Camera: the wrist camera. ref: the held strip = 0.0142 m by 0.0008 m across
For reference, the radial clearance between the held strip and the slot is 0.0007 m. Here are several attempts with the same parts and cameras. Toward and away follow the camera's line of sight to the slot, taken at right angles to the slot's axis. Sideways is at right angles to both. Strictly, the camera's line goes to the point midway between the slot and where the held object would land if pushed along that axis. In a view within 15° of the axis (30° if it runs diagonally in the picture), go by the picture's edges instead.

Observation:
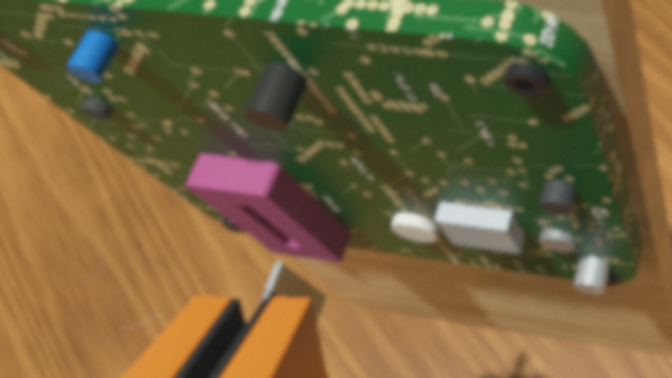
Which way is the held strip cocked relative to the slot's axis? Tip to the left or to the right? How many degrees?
0.0°

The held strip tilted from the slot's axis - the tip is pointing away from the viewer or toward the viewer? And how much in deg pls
0.0°
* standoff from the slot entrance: 8.0 mm

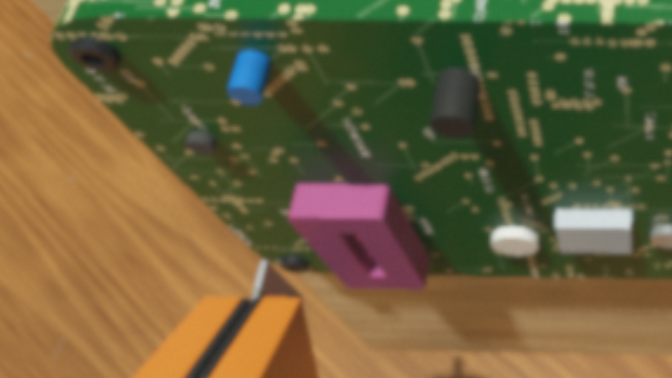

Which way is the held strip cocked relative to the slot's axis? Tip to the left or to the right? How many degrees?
0.2° left

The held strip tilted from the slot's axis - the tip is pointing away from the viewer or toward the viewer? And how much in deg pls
0.1° toward
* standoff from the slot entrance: 3.7 mm

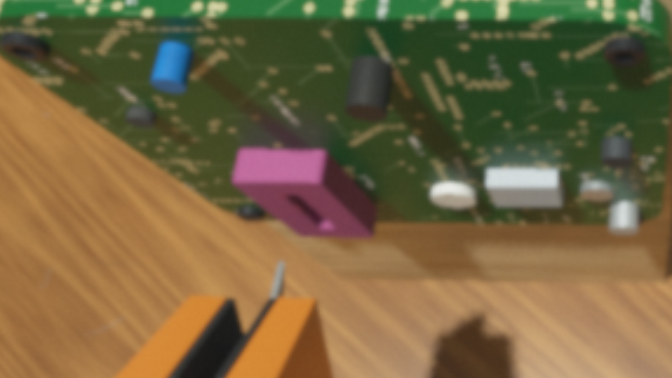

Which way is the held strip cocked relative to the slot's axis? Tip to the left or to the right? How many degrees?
2.9° right

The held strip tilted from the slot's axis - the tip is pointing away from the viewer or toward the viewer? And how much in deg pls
6.2° away
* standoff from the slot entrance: 12.1 mm

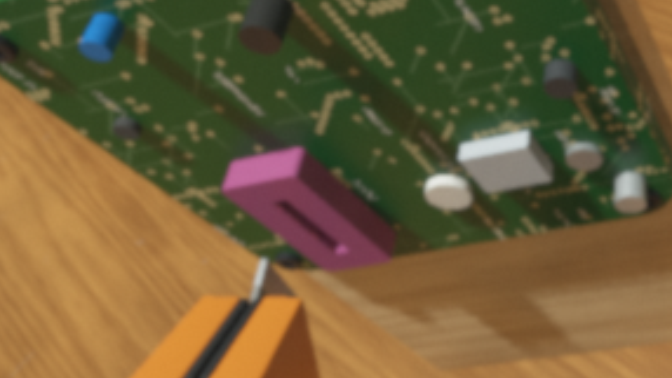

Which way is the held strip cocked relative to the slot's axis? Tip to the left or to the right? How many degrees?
1.6° left

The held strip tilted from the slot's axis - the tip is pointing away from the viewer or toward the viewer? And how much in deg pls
1.9° toward
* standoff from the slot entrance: 10.6 mm

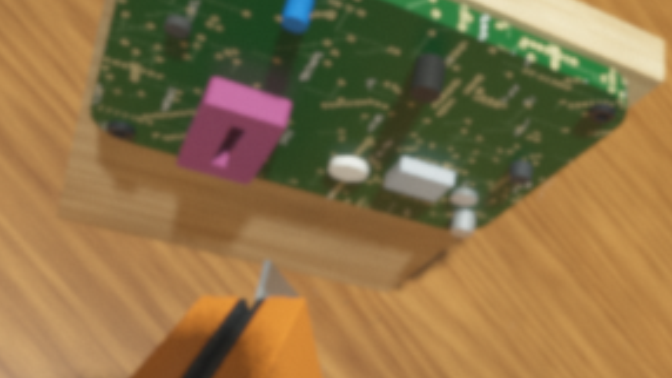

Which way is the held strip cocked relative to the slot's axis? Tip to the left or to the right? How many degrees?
0.0°

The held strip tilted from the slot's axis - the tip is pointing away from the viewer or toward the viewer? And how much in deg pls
0.0°
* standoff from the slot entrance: 29.1 mm

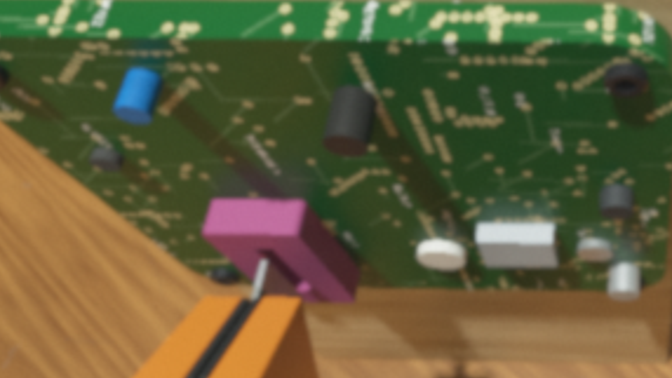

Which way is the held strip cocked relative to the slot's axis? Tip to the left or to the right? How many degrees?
0.0°

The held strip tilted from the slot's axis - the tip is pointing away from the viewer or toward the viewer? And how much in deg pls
0.0°
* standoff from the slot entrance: 1.2 mm

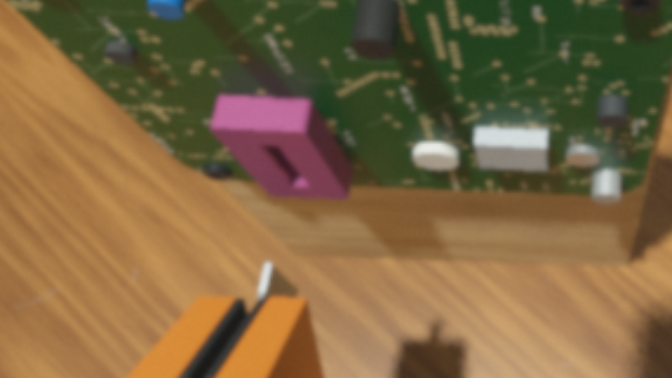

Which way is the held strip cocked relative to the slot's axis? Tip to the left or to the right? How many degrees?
1.8° right
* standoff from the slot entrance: 17.1 mm

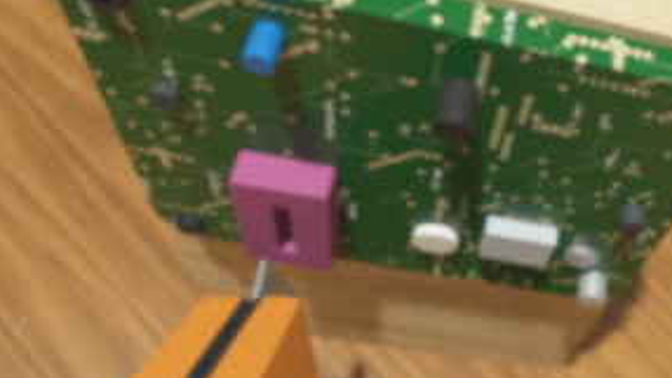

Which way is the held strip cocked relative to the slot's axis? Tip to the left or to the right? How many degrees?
2.7° left

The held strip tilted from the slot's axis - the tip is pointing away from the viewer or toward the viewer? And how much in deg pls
0.9° toward
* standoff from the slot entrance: 7.0 mm
